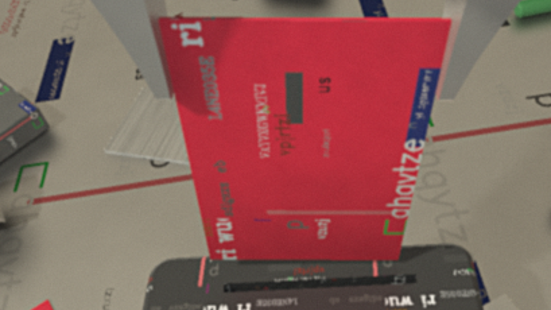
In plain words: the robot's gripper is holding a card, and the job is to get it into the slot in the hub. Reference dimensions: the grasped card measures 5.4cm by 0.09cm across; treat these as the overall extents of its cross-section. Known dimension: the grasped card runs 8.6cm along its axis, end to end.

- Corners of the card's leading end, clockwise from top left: (215, 256), (393, 257), (393, 260), (215, 259)
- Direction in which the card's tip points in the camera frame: [0.00, 0.69, 0.73]
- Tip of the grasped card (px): (304, 258)

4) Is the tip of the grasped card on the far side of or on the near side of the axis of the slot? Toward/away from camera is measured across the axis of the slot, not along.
Far side
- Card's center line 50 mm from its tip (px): (304, 145)
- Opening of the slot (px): (319, 283)
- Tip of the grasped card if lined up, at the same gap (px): (317, 272)

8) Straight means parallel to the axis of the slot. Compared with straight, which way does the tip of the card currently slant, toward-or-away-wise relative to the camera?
Away from the camera

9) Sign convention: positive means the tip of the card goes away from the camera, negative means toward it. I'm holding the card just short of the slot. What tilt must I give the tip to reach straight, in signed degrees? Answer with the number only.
-2
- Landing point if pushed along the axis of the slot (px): (306, 269)

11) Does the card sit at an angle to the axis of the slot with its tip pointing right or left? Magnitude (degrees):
Left, 6 degrees
